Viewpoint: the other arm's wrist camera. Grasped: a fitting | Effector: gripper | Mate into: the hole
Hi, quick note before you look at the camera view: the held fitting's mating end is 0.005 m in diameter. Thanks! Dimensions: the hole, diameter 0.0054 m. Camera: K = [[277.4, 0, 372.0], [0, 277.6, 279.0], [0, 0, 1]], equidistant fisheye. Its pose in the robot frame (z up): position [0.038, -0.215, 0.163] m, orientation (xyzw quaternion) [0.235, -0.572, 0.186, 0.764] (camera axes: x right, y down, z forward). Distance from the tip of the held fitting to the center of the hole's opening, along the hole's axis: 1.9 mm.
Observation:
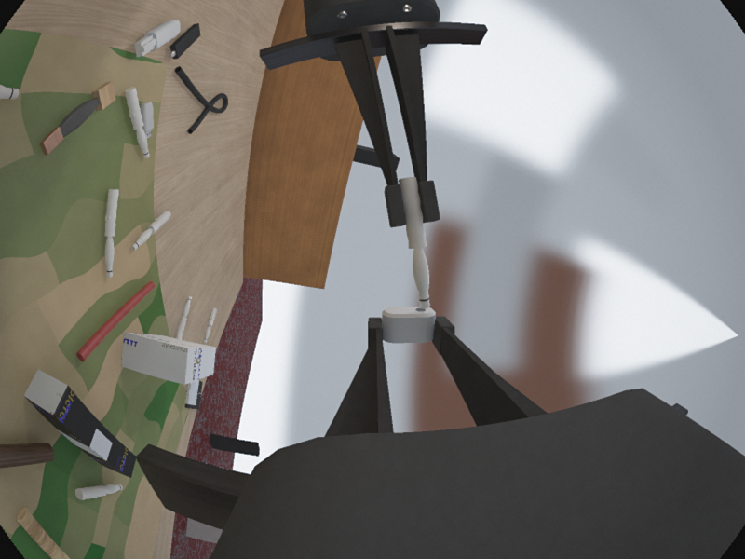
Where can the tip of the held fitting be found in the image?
x=425, y=307
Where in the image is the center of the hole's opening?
x=420, y=309
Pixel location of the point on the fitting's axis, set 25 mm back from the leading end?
x=419, y=260
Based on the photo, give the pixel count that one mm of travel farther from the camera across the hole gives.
0.7
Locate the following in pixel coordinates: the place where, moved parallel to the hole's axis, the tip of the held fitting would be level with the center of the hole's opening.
x=424, y=310
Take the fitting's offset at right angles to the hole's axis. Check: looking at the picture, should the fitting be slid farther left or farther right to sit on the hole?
Farther left
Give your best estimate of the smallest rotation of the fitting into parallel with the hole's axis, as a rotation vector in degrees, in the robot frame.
[-5, -7, 4]
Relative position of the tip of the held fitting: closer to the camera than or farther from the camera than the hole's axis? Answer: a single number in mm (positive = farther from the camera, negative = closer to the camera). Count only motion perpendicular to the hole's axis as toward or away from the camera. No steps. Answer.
-1.2
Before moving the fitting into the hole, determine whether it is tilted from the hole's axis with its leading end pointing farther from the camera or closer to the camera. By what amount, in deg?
0 degrees
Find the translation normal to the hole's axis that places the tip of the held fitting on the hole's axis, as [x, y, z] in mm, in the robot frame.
[-1.6, -1.3, -1.7]
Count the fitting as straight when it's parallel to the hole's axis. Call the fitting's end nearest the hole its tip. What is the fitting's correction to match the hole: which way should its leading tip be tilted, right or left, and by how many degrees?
Left, 10 degrees
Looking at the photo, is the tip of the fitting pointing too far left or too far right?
It's pointing too far right.
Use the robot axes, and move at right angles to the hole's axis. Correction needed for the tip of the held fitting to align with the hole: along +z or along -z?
-z
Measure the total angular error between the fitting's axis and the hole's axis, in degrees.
10
